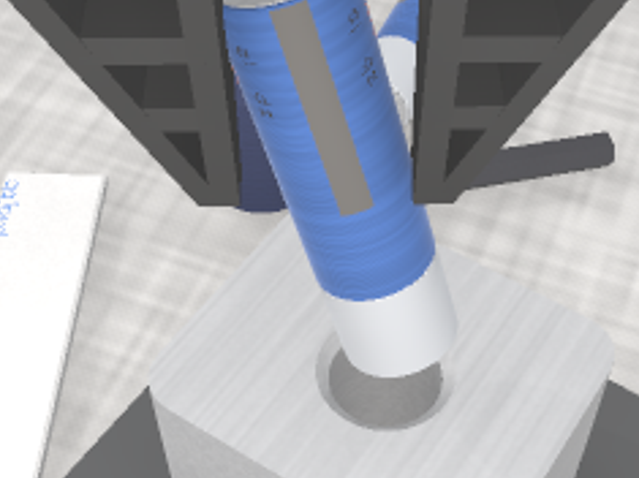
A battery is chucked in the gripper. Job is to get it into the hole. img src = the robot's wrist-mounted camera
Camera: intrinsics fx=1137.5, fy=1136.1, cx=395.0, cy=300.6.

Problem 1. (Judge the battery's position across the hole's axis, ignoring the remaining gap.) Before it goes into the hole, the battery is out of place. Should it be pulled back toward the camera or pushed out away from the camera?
Pushed out
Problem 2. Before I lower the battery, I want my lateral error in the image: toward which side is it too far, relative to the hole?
The right.
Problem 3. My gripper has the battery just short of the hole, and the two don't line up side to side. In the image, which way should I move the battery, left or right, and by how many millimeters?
Left, 1.6 mm
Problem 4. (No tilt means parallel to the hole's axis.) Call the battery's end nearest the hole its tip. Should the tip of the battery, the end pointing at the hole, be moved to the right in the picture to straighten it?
No
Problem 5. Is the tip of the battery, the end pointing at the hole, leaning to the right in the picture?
Yes
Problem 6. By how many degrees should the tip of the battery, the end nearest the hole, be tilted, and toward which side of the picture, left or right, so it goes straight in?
16° to the left
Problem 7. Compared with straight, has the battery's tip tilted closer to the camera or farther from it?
Closer to the camera.
